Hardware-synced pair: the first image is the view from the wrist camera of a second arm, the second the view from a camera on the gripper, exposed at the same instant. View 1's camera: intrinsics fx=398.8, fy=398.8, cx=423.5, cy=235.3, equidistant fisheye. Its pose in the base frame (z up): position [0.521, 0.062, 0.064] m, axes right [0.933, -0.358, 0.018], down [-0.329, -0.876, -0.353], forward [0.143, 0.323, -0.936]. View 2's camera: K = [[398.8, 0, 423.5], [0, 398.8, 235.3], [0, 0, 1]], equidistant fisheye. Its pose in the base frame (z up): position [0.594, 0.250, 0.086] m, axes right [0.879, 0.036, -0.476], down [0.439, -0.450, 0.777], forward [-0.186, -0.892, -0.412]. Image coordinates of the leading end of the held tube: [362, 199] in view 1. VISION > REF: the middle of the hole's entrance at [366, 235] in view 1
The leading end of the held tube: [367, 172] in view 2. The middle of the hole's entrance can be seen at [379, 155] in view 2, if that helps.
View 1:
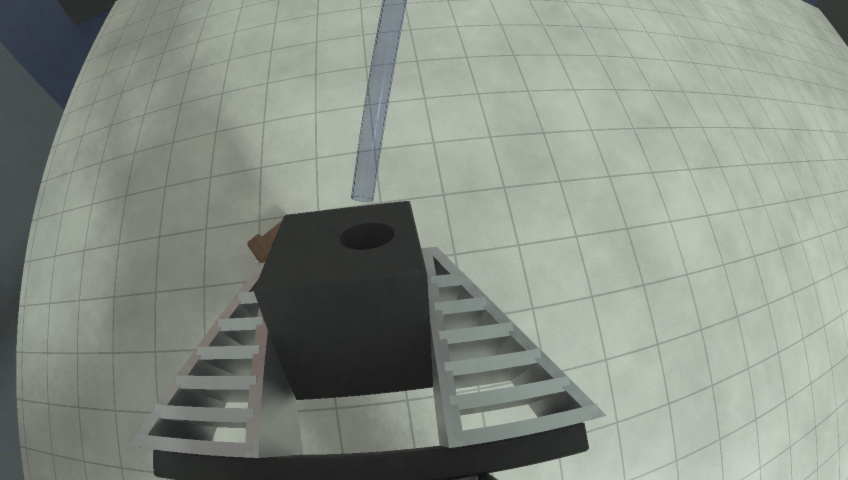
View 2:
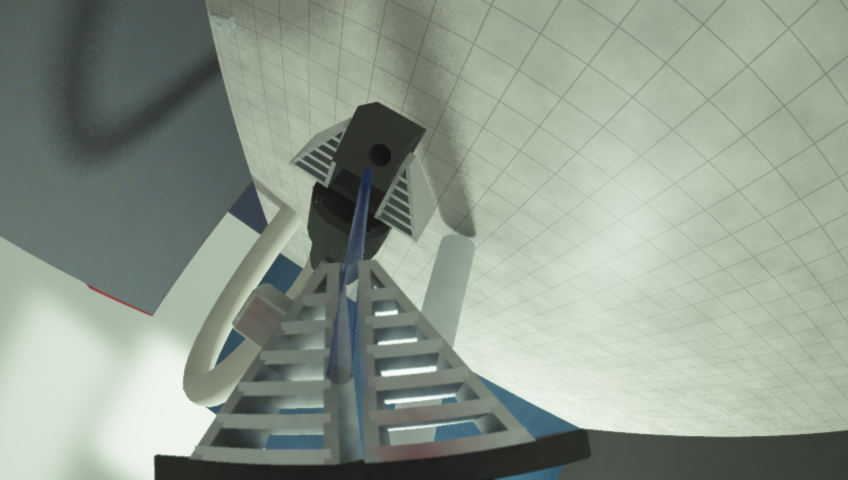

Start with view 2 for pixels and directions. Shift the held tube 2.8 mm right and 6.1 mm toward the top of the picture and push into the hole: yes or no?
No. Swing the held tube's tail end 17 deg left, pivoting on its tip. Then make that move, and guide it straight in.
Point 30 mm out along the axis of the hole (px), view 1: [349, 93]
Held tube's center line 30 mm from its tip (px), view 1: [388, 36]
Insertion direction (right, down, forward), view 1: [0.06, 0.87, 0.48]
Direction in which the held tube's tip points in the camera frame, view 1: [-0.17, 0.93, 0.31]
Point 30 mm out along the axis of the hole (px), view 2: [359, 169]
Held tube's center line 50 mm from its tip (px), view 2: [362, 204]
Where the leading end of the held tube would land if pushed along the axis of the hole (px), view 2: [374, 167]
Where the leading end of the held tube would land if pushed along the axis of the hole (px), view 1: [369, 251]
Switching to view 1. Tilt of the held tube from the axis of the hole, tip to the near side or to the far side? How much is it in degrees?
Near side, 8 deg
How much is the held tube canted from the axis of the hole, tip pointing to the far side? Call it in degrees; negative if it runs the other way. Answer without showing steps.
-8
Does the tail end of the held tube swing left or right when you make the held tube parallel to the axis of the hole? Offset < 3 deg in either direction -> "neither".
Left
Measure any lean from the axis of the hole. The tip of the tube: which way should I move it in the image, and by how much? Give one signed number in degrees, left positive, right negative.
-15°
